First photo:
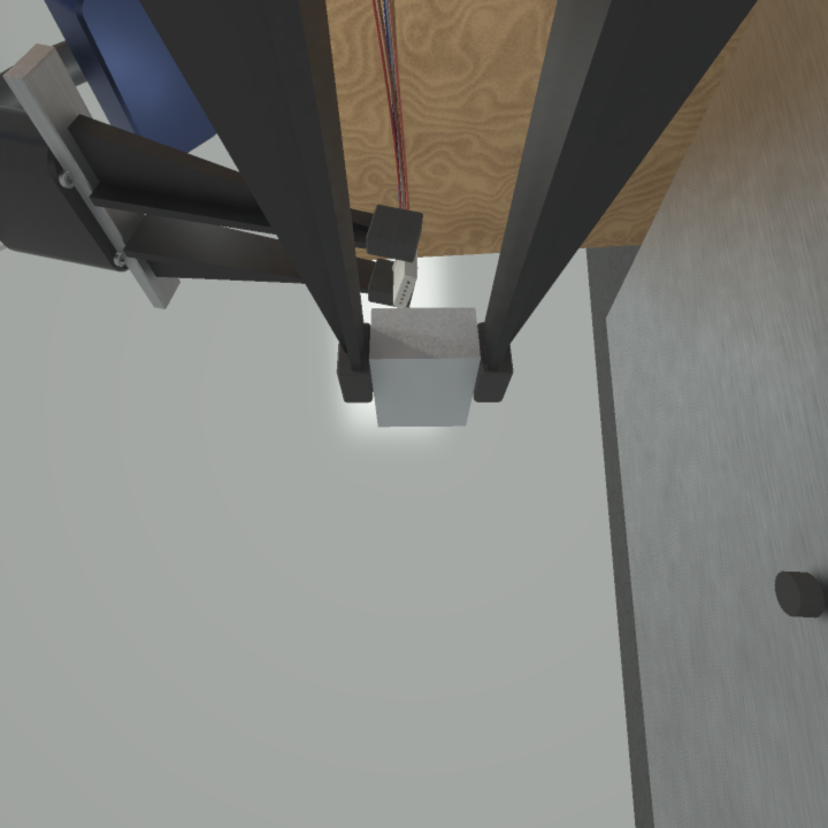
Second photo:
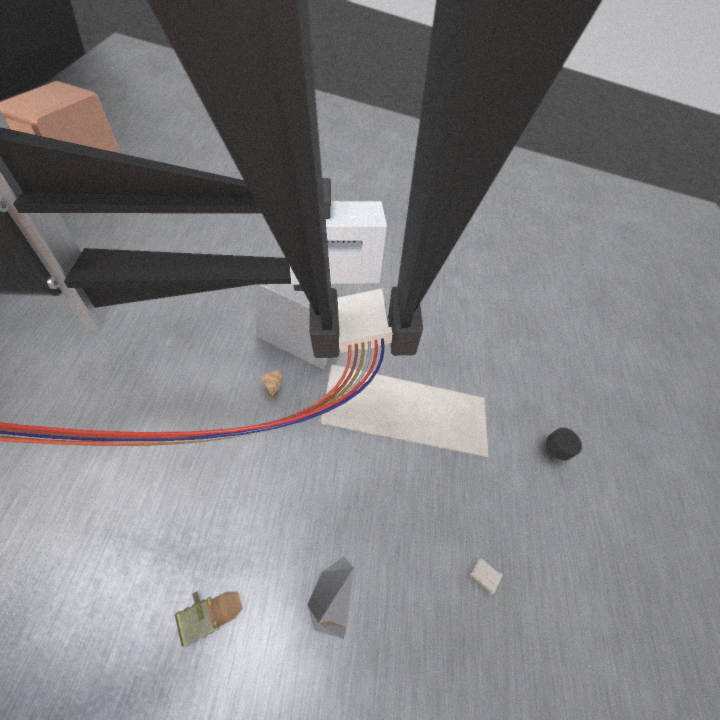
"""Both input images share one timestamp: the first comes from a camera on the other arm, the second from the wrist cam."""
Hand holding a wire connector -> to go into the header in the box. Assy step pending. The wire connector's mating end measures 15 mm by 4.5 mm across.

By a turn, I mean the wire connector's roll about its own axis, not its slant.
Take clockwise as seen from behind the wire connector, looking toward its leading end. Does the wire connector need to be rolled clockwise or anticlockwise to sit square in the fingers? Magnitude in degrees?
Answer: 12 degrees clockwise
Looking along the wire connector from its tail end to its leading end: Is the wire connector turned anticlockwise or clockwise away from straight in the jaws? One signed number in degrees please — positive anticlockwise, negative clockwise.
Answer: 12
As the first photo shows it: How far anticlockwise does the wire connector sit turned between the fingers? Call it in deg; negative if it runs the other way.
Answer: -12
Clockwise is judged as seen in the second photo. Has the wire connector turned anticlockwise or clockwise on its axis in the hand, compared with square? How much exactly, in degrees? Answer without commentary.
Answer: 12 degrees anticlockwise
